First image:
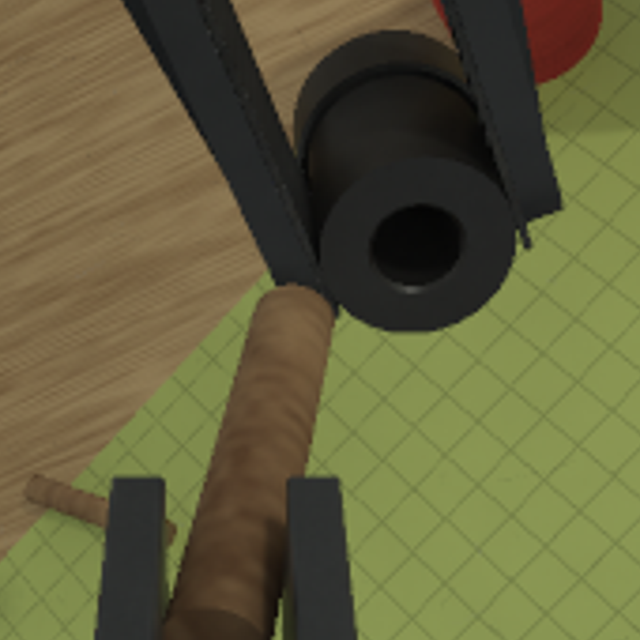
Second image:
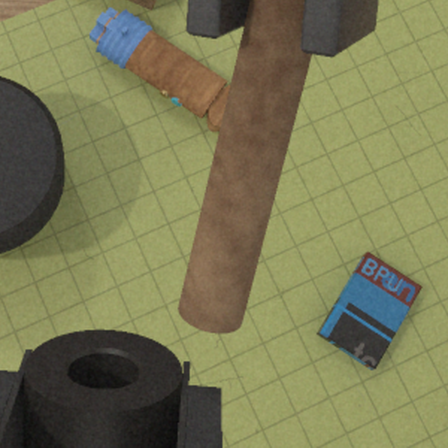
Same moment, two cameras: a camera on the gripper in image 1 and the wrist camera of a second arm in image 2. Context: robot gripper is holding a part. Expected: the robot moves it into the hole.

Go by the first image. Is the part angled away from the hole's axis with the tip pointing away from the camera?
yes
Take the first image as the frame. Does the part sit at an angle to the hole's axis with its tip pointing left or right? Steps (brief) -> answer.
Tip at x=293, y=321
30 mm back along its center line: x=253, y=487
If it were straight, that would be at x=307, y=490
The difference has a component of 53.2 px left
At about 10.98 px/mm, that's 53.2 / 10.98 = 4.8 mm
Its rear end leans asin(4.8 / 30) = 9° that way, so its tip points right
Answer: right
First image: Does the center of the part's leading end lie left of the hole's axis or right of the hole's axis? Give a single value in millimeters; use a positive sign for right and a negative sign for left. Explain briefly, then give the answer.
Tip at x=293, y=321, hole at x=417, y=249
Gap along the axis ≈ 11.0 mm
Pushed straight in, it lands at x=289, y=271
Its miss has a component of 130.4 px left
Scale that way ≈ 8.86 px/mm
Offset = 130.4 / 8.86 = 14.7 mm
Answer: -14.7
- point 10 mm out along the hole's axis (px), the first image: x=428, y=293
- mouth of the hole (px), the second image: x=103, y=367
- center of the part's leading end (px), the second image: x=210, y=314
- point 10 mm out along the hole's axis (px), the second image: x=106, y=303
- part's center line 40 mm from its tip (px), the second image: x=279, y=36
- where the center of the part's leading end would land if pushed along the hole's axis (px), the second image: x=205, y=387
